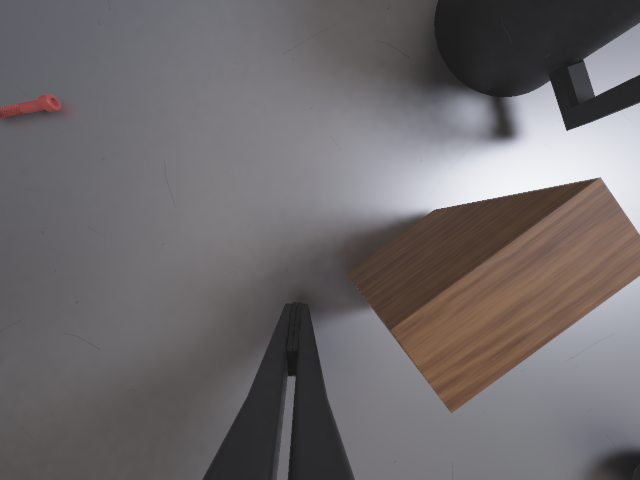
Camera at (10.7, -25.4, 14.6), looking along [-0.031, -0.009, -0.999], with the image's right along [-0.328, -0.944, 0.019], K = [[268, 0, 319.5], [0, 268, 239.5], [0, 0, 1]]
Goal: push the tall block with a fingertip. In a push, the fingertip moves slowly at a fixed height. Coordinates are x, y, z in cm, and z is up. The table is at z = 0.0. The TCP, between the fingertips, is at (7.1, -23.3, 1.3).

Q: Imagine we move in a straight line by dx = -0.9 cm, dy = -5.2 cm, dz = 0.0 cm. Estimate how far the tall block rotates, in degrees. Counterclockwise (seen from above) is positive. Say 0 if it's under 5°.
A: 18
